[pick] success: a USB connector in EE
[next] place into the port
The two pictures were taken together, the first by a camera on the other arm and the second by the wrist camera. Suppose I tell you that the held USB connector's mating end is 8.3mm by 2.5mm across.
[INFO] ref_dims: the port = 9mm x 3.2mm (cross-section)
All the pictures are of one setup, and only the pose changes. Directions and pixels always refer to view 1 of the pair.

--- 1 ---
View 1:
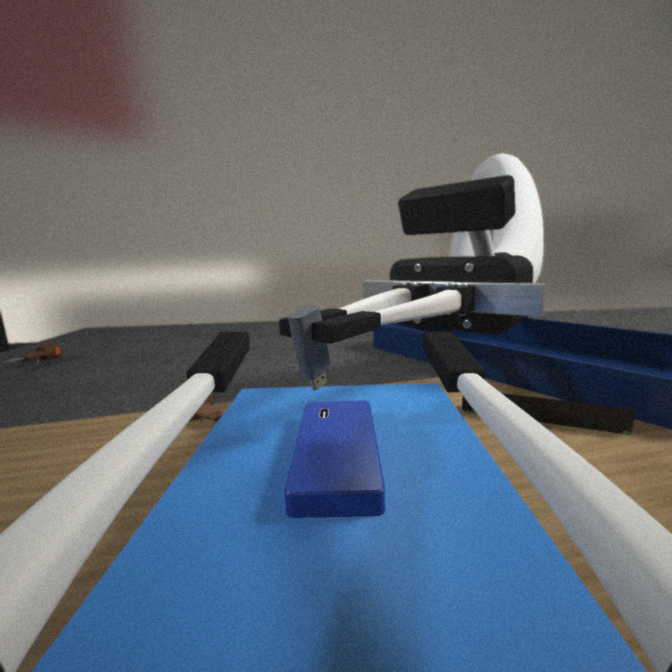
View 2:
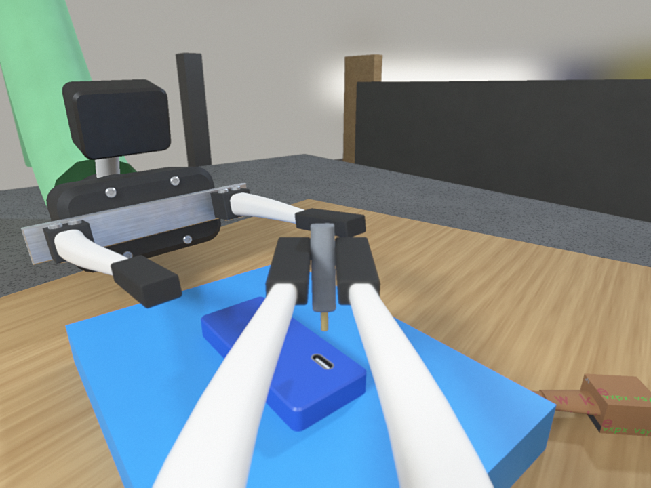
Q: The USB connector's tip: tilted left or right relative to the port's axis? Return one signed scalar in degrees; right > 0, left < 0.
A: 8
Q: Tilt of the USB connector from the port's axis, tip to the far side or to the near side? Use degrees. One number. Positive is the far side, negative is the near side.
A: 11
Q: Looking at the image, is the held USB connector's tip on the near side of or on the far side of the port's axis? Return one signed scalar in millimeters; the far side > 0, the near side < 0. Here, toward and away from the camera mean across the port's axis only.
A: -0.2
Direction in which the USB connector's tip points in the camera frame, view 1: [0.17, 0.90, 0.40]

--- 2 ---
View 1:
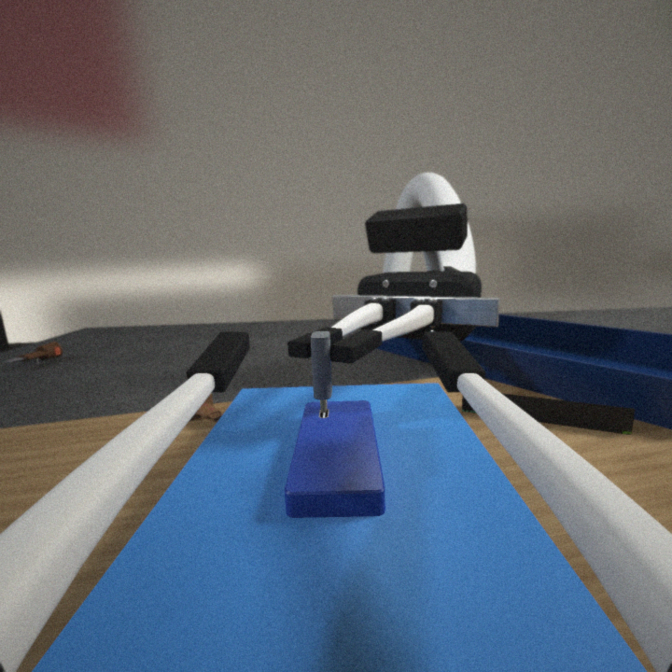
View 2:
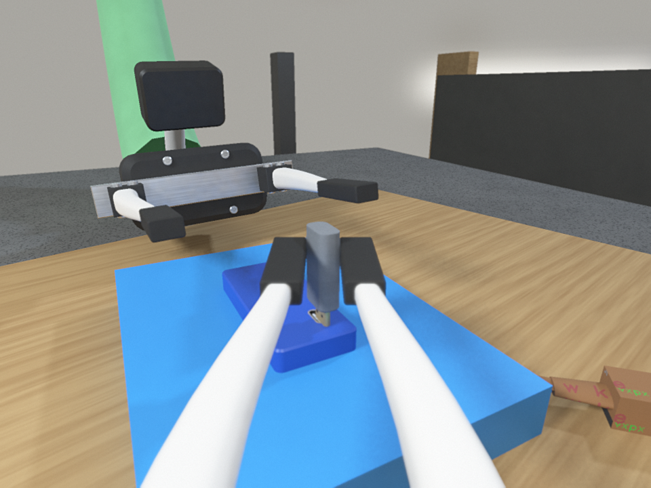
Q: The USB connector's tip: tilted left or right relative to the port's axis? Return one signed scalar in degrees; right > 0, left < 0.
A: 0
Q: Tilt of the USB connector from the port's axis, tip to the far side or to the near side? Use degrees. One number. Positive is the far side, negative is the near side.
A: 0
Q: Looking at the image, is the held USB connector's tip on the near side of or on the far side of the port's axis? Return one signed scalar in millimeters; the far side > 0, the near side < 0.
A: 4.0
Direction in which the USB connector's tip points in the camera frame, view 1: [0.04, 0.97, 0.22]

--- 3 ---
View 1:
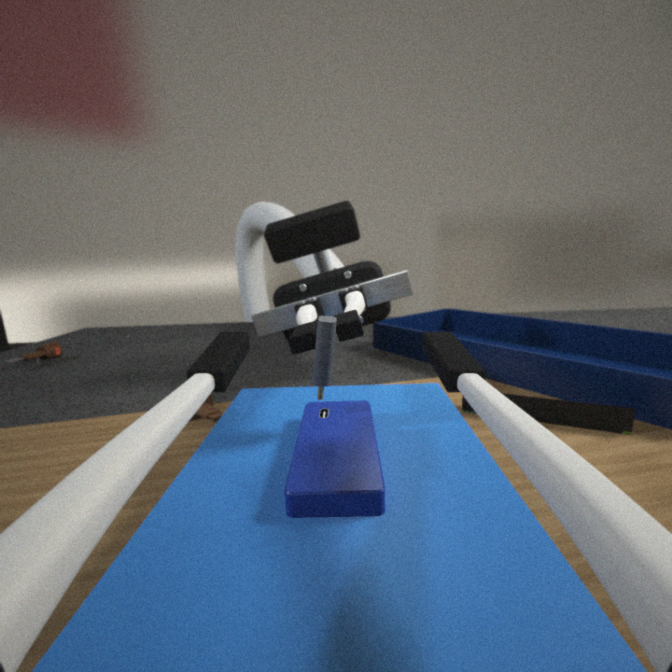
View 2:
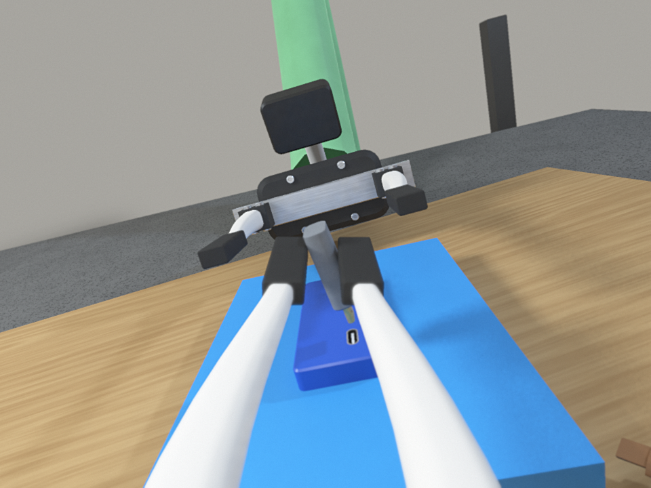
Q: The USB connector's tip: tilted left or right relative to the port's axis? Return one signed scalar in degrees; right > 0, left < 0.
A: -8
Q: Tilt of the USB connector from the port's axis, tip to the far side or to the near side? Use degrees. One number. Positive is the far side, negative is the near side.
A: 1
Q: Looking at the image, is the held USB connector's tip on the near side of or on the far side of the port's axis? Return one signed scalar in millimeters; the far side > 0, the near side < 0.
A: 0.5
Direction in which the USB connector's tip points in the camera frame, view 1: [-0.10, 0.97, 0.23]
